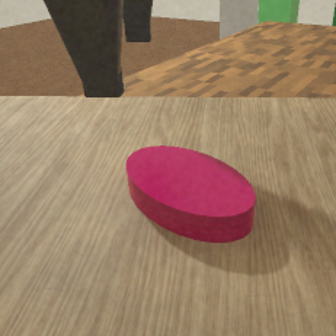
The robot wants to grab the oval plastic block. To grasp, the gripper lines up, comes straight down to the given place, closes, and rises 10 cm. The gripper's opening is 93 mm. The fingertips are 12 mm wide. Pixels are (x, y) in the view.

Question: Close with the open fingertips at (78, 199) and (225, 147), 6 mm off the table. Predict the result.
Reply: It's held firmly, and lifts cleanly.
